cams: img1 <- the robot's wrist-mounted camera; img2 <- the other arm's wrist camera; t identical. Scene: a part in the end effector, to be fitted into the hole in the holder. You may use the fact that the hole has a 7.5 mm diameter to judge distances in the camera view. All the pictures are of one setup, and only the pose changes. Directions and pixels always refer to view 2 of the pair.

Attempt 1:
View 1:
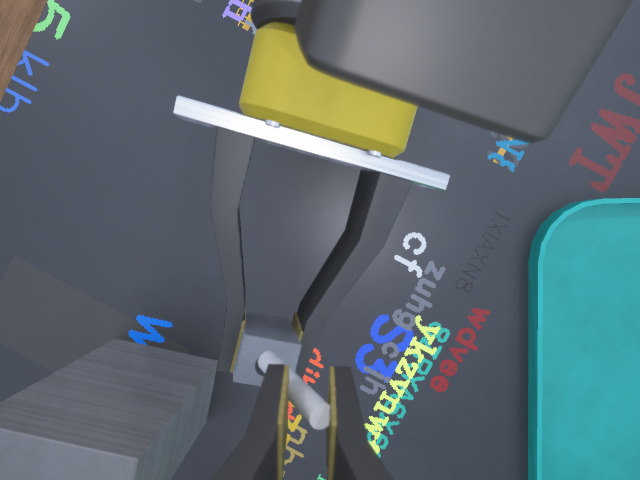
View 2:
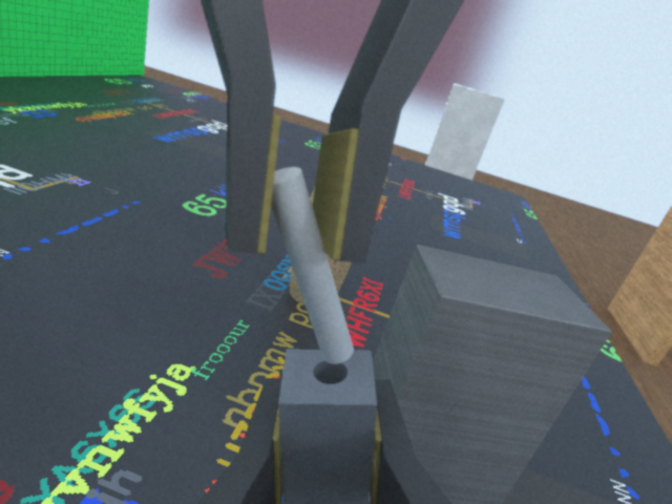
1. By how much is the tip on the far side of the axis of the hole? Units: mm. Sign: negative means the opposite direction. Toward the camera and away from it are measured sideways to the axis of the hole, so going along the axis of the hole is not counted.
-5
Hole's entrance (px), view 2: (330, 371)
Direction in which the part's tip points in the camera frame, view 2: [0.23, 0.84, 0.49]

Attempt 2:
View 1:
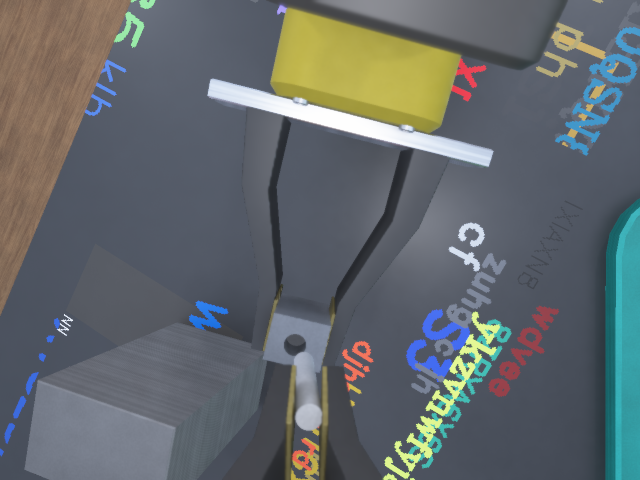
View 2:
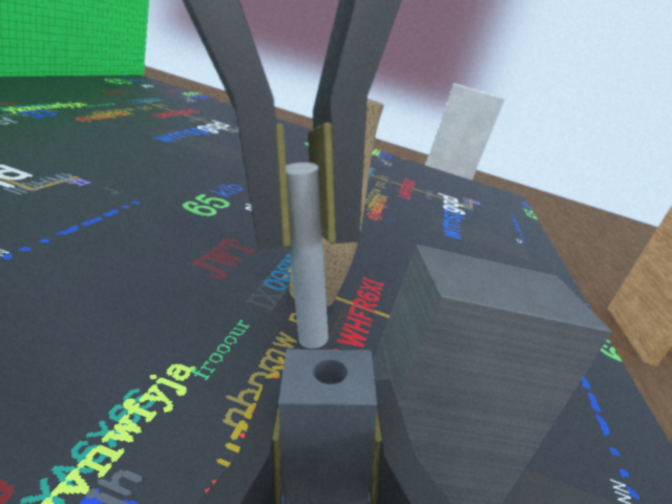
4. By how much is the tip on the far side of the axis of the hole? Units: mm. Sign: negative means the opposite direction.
2
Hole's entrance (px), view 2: (330, 371)
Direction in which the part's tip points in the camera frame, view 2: [0.04, 0.87, 0.48]

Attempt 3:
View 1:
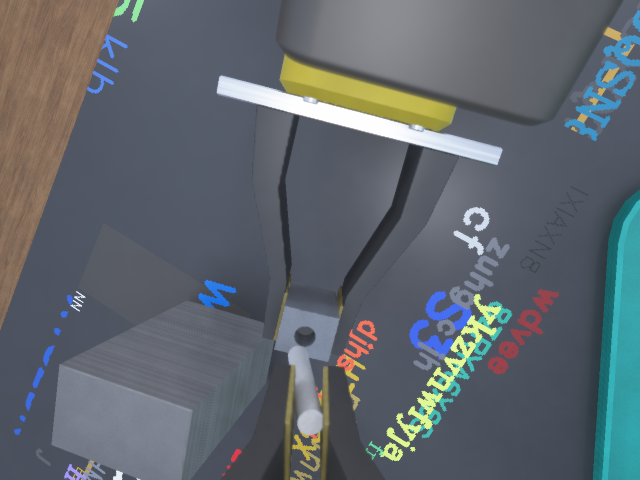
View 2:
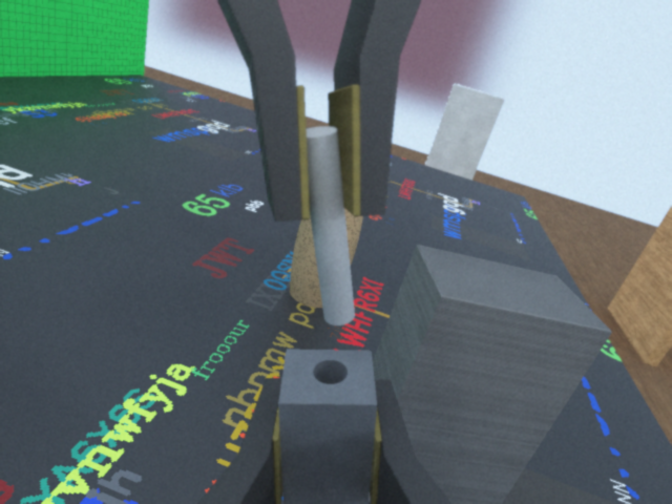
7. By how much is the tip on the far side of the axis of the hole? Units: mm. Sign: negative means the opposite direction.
1
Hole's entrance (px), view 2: (330, 371)
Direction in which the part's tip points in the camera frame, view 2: [0.10, 0.86, 0.50]

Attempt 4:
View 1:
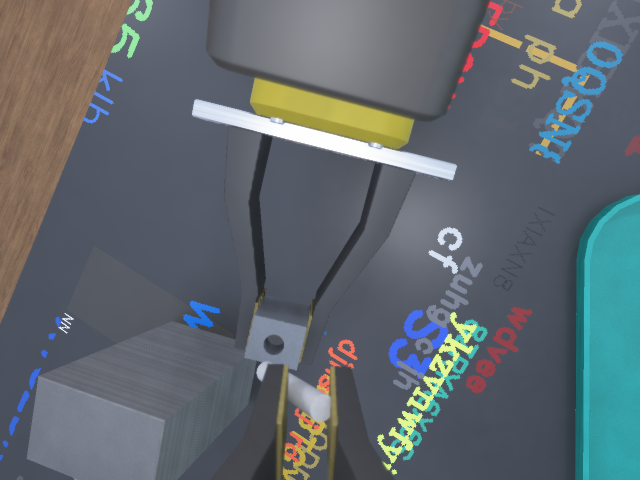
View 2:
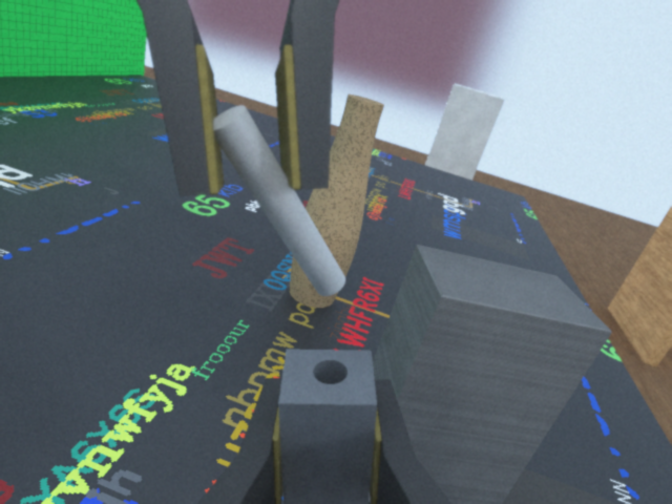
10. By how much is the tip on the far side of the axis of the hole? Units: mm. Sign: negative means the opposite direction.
2
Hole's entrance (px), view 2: (330, 371)
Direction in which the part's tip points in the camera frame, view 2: [0.40, 0.69, 0.61]
